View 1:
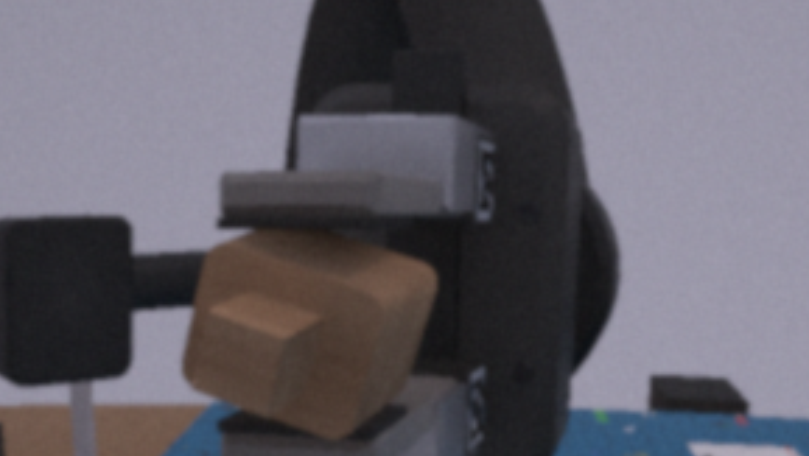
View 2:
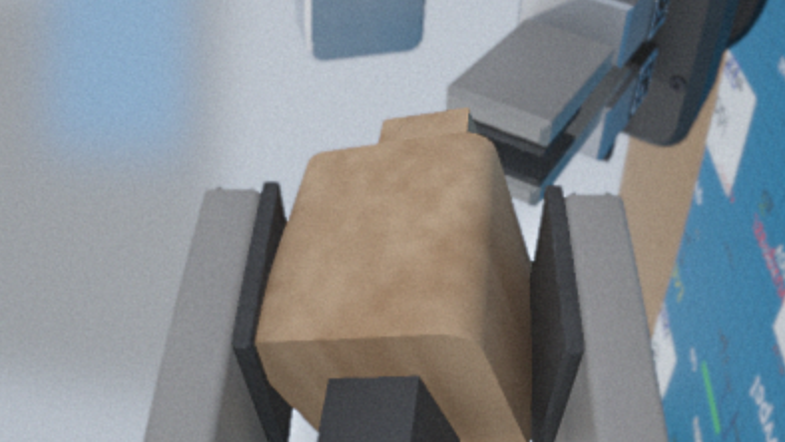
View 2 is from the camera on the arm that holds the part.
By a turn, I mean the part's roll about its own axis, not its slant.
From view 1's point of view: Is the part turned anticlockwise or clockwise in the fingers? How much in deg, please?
Clockwise, 17°
